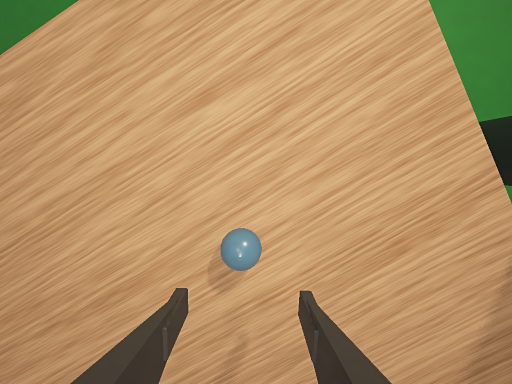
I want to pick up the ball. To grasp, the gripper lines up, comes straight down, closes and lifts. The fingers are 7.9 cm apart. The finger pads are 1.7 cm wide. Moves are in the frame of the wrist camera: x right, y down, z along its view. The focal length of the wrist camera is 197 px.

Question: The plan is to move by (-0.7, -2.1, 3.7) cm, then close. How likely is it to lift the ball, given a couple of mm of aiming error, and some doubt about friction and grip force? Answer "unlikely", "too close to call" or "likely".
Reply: unlikely
